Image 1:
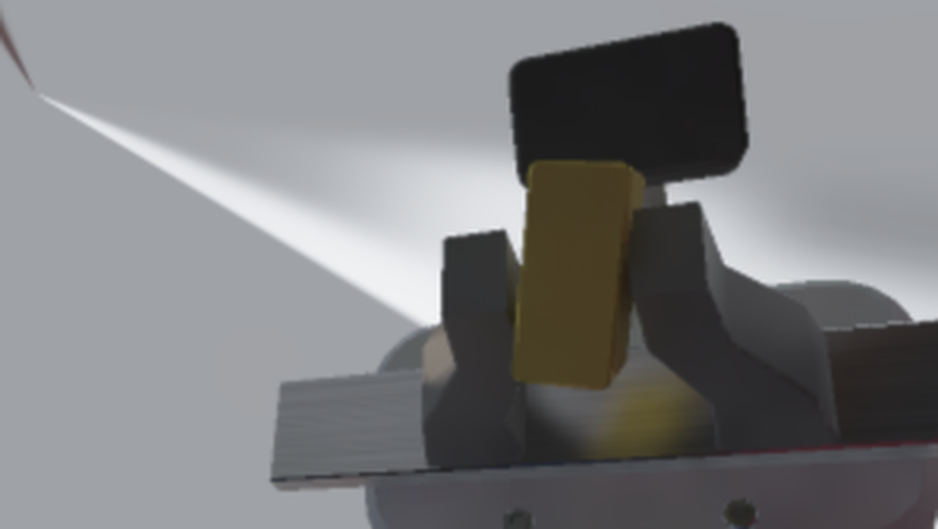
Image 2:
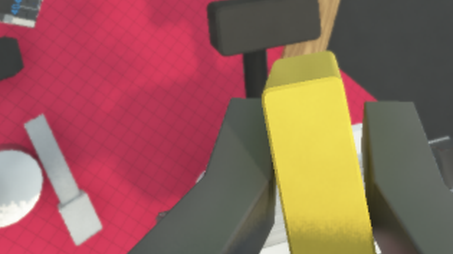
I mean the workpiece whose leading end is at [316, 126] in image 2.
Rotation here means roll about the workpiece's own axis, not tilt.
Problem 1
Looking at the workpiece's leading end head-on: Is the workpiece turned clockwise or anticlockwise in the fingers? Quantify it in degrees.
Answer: 11° clockwise
